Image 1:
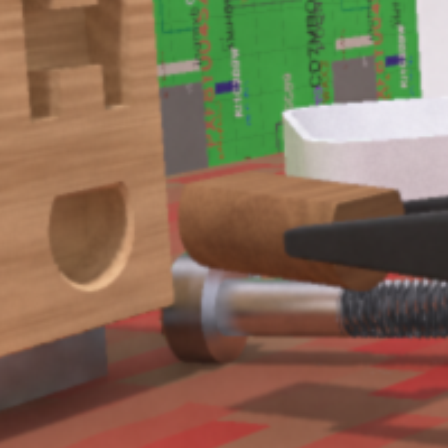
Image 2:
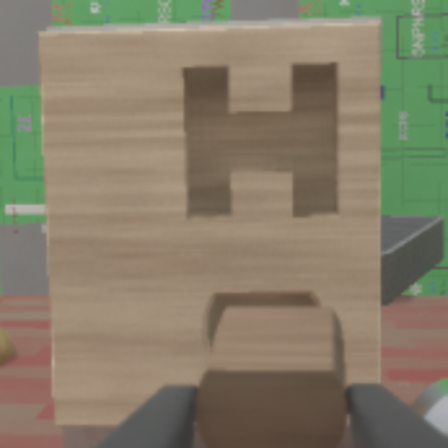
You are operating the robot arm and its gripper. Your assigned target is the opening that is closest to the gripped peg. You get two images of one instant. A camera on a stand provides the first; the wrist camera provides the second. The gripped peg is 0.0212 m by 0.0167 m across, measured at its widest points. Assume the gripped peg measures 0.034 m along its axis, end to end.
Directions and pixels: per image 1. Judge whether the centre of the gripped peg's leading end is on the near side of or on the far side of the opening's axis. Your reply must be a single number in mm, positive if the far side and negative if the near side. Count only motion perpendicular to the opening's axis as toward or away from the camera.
2
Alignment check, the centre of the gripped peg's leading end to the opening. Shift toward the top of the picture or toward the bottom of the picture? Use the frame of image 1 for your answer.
down
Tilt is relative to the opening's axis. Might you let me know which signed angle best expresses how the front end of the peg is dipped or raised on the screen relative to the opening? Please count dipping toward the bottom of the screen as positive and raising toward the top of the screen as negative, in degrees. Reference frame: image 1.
-5°
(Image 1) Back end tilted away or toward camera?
toward
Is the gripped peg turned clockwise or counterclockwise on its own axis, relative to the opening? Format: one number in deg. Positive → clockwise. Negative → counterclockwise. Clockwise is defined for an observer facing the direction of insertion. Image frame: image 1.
0
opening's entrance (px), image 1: [92, 227]
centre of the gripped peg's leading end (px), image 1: [217, 210]
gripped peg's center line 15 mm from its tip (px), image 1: [282, 218]
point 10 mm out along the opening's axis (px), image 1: [134, 228]
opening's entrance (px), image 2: [263, 329]
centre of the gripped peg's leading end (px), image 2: [279, 342]
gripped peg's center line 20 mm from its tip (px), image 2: [274, 380]
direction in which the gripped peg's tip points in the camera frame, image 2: [0.13, -0.23, 0.96]
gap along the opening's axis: 27 mm
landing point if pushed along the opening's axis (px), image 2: [277, 311]
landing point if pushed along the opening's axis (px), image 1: [101, 206]
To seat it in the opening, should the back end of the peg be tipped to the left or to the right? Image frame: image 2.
right
